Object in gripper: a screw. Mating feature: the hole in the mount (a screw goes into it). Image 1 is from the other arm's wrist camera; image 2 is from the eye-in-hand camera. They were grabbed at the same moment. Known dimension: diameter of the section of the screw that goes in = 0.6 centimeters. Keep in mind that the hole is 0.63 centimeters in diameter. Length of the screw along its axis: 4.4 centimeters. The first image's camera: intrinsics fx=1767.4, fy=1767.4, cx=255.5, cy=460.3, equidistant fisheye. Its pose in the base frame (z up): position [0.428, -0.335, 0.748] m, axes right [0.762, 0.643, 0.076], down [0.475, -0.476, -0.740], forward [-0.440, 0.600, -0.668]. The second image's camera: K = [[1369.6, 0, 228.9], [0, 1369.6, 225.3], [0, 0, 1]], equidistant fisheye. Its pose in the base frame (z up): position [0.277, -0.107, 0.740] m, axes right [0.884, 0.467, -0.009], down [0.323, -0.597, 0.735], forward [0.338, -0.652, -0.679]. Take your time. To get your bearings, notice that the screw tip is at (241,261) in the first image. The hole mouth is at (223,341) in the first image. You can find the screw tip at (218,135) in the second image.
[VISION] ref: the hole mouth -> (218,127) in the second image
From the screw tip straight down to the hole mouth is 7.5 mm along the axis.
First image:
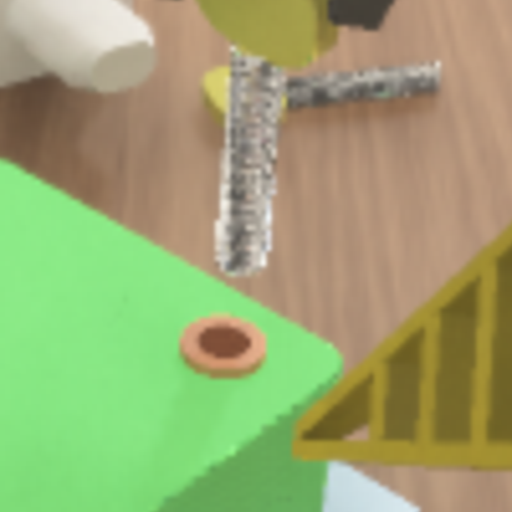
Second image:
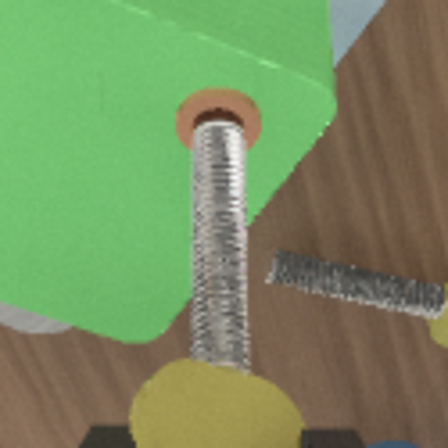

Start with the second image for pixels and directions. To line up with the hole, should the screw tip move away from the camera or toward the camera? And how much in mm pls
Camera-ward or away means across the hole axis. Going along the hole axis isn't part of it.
away, 5.9 mm
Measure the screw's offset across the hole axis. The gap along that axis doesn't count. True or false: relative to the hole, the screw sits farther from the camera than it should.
False
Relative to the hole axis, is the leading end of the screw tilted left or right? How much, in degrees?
left, 1°
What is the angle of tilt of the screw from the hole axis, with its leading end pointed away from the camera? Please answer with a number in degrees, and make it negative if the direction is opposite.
-7
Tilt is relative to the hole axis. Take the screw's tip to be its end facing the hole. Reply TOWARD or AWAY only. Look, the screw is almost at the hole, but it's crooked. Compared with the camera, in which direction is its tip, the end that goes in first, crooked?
TOWARD
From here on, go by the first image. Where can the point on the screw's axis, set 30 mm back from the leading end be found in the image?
(258,54)
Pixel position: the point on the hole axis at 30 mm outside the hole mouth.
(241,122)
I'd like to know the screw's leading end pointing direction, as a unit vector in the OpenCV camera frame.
[-0.07, 0.66, 0.75]
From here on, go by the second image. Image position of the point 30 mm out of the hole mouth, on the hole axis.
(214,324)
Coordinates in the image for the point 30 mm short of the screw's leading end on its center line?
(219,367)
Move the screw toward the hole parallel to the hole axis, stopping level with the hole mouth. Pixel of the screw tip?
(219,90)
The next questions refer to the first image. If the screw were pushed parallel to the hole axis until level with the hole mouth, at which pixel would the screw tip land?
(236,312)
